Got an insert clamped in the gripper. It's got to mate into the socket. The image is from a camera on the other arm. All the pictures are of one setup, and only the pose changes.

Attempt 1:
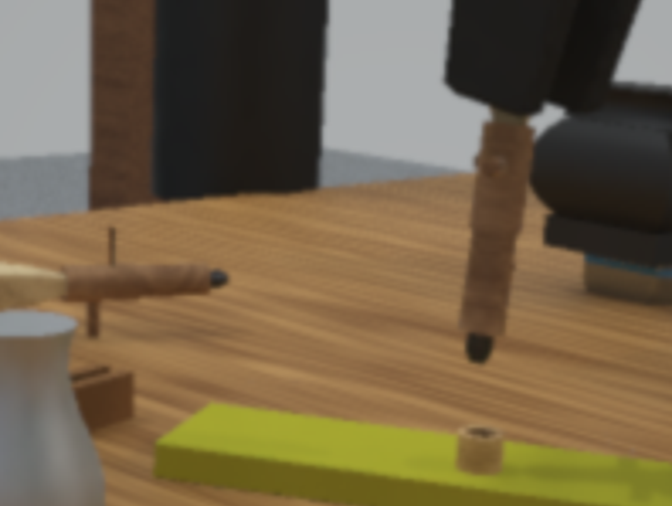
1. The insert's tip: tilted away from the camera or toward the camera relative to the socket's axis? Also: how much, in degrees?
6 degrees toward

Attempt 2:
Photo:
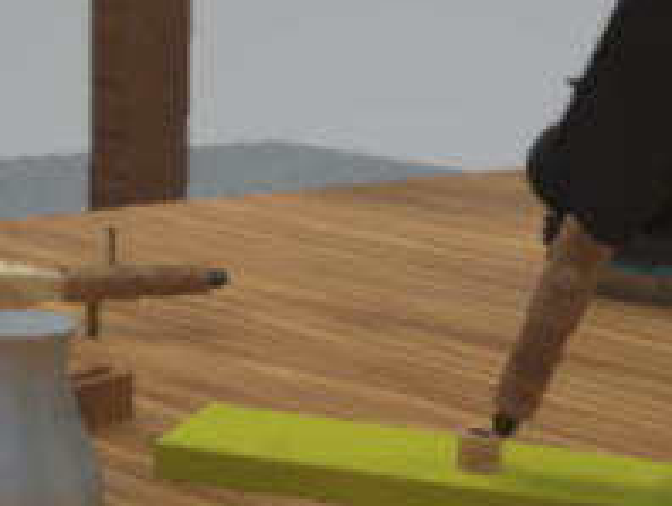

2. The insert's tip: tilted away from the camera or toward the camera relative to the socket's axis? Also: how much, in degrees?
12 degrees away

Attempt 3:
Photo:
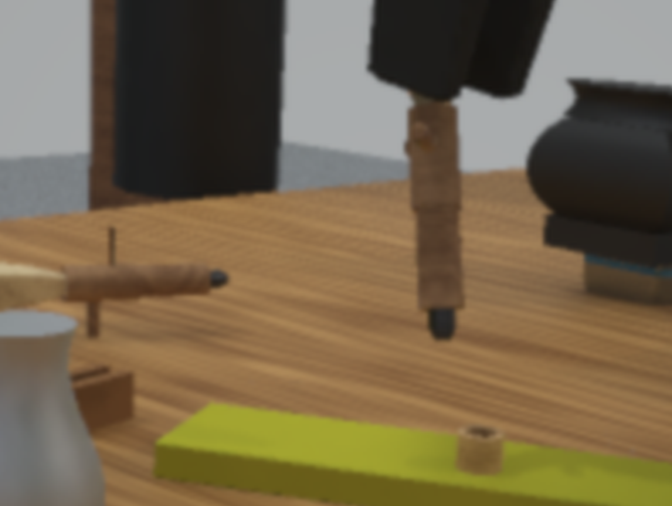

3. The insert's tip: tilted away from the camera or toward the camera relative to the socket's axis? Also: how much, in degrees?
20 degrees toward

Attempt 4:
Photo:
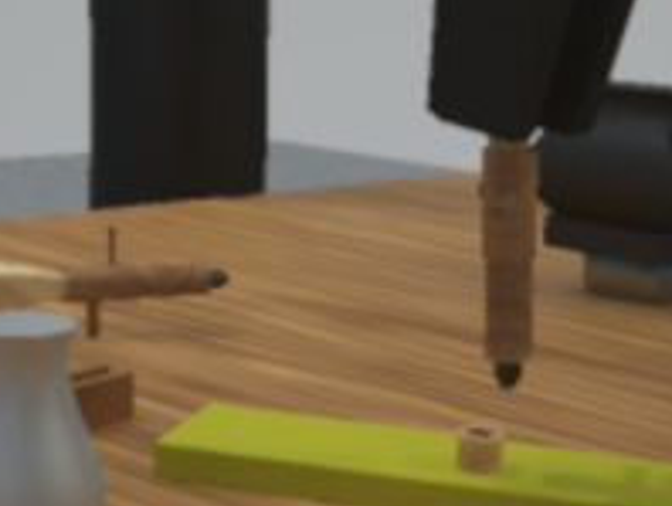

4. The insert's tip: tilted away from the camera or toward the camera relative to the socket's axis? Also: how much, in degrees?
5 degrees away

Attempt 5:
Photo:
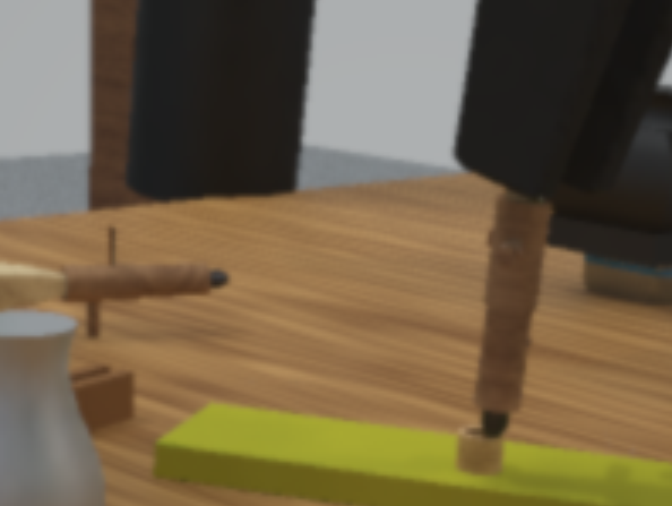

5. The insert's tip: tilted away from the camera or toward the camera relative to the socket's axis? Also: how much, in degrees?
1 degree away

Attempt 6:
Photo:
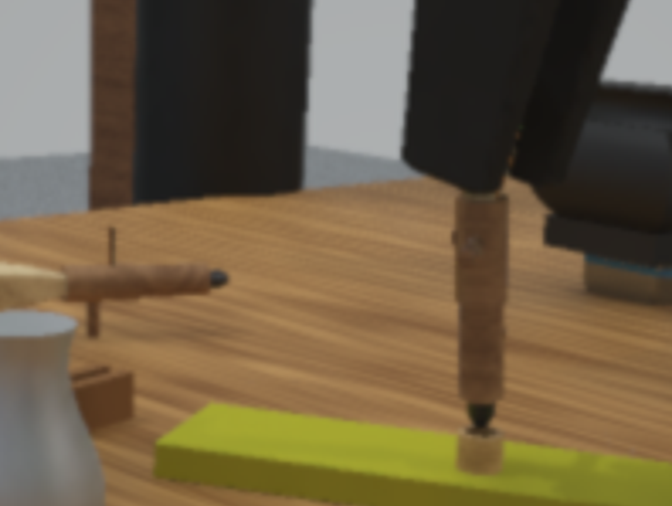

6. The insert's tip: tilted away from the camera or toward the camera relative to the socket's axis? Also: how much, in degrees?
5 degrees away

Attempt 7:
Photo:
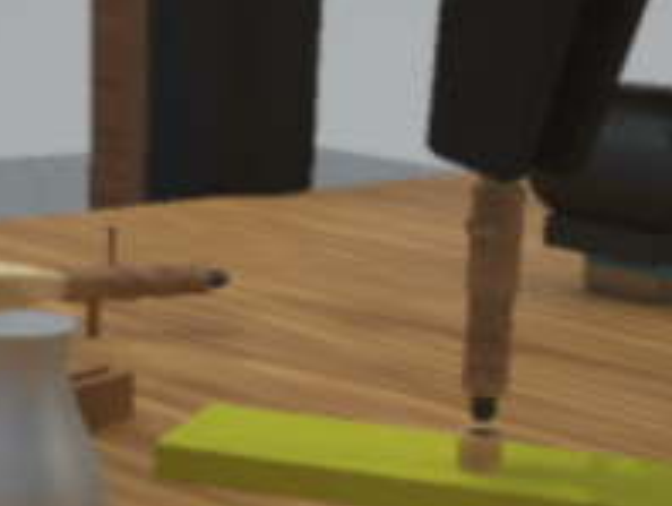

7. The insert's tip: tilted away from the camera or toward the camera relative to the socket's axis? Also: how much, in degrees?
0 degrees

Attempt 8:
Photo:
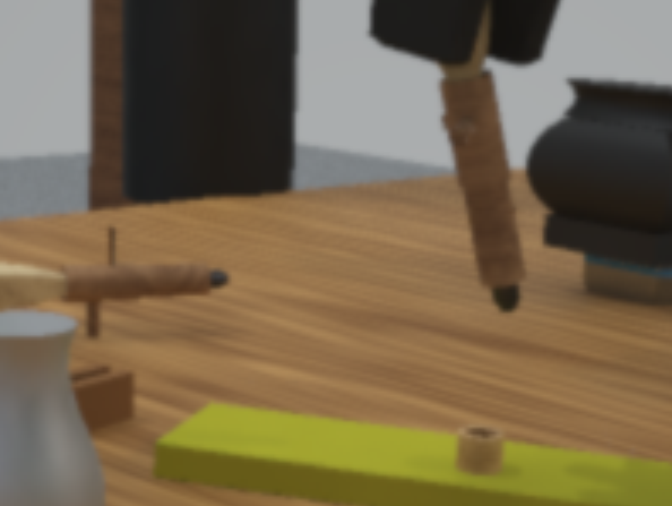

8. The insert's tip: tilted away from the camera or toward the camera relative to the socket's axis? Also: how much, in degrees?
6 degrees away
